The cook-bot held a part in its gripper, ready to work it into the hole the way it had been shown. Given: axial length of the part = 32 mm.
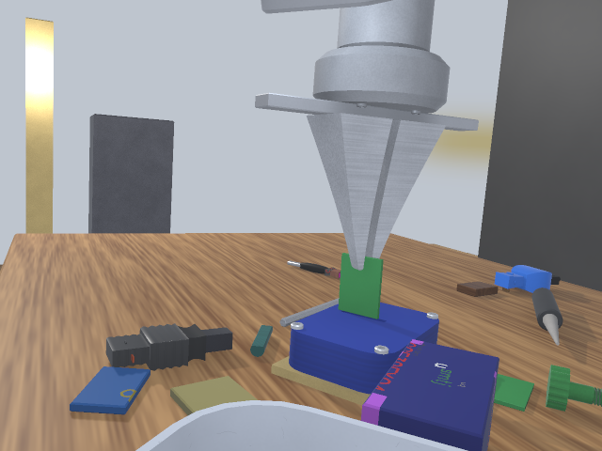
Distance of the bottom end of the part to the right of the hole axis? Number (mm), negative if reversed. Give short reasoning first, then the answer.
Leading end at [358, 314], hole at [363, 316]
Gap along the axis ≈ 0.3 mm
Pushed straight in, it lands at [358, 314]
Its miss has a component of 5.7 px left
Scale that way ≈ 1.87 px/mm
Offset = 5.7 / 1.87 = 3.0 mm
Answer: -3.0

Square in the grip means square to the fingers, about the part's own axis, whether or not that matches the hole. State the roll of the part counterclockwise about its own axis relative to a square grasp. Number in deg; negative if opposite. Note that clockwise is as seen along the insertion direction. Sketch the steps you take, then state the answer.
Across its leading end, its midline runs from [339, 309] to [378, 319]
Square in the fingers, that would run from [345, 307] to [371, 320]
So it's rolled about 26° counterclockwise
Answer: 26
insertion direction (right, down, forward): [-0.07, 0.99, 0.13]
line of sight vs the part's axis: 73°
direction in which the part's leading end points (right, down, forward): [-0.05, 0.99, 0.13]
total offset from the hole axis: 3.4 mm
